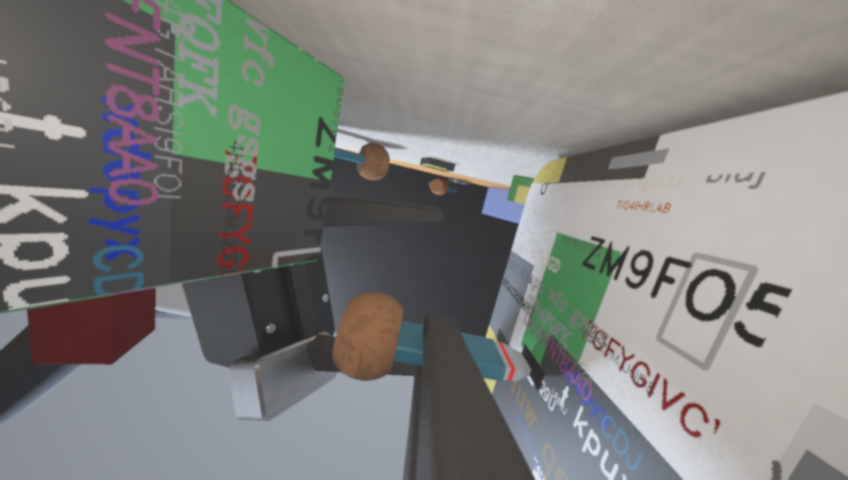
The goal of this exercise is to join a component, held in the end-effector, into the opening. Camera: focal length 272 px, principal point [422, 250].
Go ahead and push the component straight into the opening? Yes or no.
Yes. It's lined up and straight, so guide it straight in.
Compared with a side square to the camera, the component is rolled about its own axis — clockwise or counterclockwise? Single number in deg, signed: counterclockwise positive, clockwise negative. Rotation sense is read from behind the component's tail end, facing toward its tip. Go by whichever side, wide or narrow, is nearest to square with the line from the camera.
-31
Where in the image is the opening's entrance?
[531, 365]
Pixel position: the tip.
[524, 364]
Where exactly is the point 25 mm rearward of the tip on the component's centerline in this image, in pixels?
[446, 348]
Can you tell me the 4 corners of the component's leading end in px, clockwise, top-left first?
[520, 352], [530, 369], [528, 376], [518, 359]
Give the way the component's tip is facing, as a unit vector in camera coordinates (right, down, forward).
[0.98, 0.21, 0.05]
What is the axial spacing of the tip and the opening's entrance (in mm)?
2
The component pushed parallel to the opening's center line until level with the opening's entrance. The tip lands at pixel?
[531, 365]
